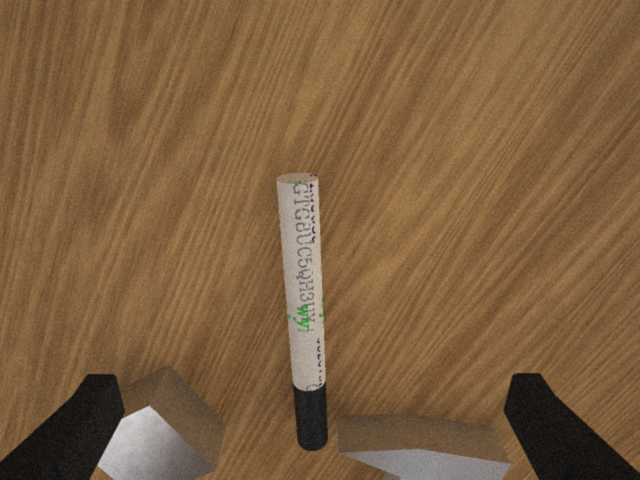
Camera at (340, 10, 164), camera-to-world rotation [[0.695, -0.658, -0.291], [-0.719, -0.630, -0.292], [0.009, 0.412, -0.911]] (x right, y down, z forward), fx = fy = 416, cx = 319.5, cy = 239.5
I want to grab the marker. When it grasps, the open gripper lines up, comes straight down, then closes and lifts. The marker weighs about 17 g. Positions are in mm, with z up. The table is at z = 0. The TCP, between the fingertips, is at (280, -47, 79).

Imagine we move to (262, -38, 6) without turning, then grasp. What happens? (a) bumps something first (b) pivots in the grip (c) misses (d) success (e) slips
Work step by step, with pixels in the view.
Open fingertips: (153, 277) and (391, 277)
Their height above the table: 6 mm
Way in: clear.
The fingers overlap it by 10 mm from their tips.
Width at the pads: 18 mm
Once gripped, the pads press on it head-on.
Weight: about 17 g
Center of mass: (306, 328), 25 mm horizontally from the middle of where it's gripped
The pads can hold that.
Answer: d
